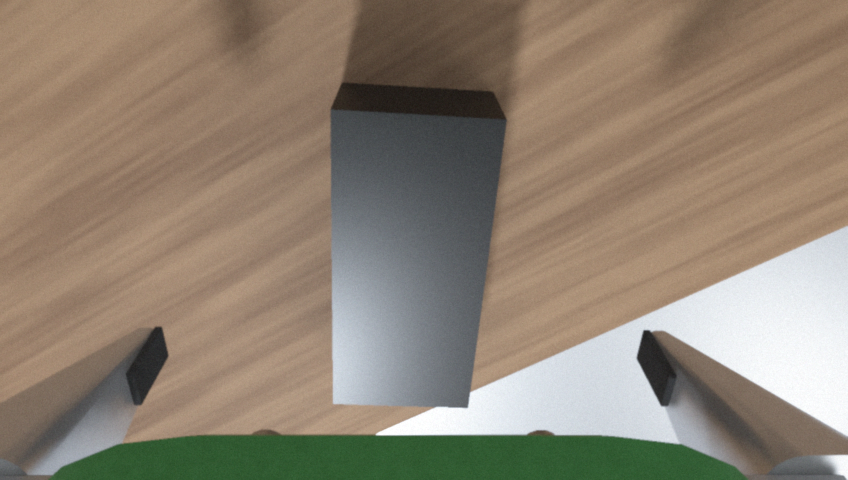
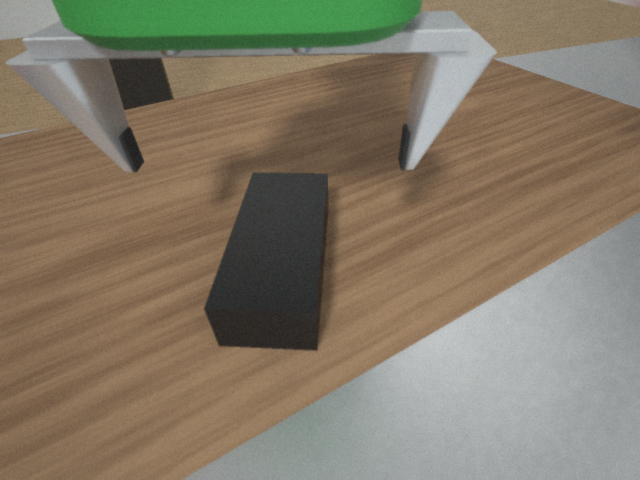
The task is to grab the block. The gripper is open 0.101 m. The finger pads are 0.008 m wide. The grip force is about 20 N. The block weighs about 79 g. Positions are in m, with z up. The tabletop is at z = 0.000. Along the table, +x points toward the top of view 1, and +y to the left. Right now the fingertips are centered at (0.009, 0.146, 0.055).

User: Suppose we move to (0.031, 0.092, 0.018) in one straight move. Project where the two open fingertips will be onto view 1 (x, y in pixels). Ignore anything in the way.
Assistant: (419, 175) and (815, 180)

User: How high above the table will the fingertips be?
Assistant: 0.018 m

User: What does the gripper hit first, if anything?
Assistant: The block

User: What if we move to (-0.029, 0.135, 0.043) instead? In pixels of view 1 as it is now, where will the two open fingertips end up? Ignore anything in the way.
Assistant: (254, 428) and (638, 429)

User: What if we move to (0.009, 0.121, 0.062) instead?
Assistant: (278, 361) and (771, 364)
